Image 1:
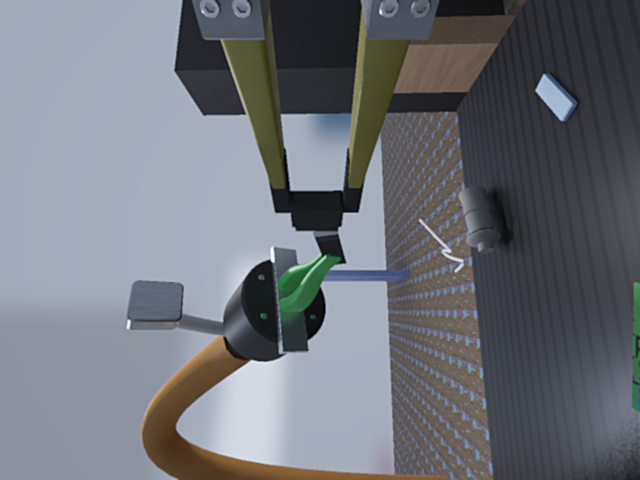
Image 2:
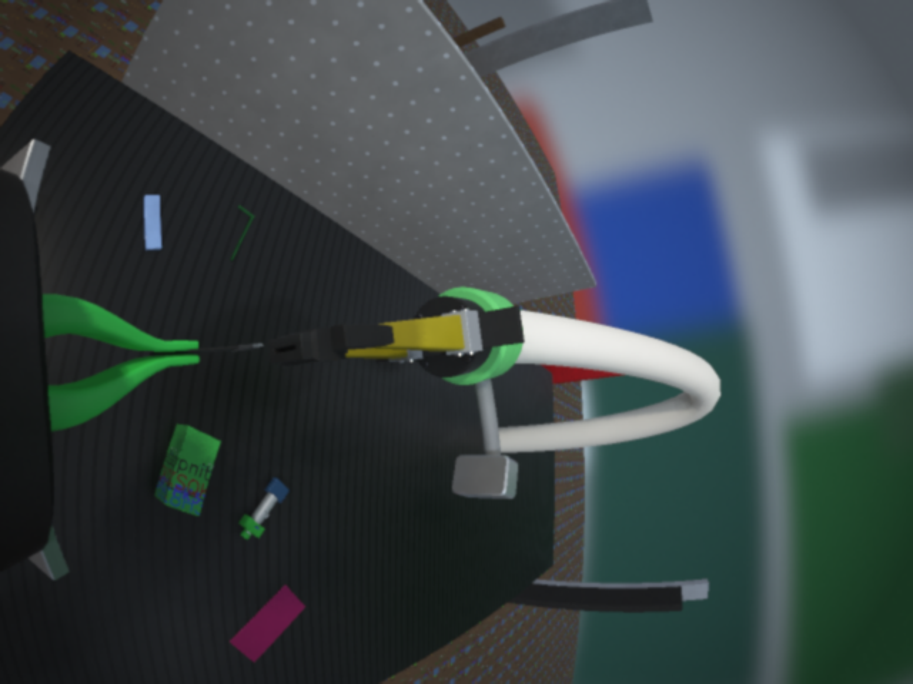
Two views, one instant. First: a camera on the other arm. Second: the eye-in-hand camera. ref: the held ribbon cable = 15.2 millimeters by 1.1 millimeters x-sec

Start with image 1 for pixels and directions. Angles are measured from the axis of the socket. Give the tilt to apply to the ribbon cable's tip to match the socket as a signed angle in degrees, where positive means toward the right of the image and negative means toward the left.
+12°

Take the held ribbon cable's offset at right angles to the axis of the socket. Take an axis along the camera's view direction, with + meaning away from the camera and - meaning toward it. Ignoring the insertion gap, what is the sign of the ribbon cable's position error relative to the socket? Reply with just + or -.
+

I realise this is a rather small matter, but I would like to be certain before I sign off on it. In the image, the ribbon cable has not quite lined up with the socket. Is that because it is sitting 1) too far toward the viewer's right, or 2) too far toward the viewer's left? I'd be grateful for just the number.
1
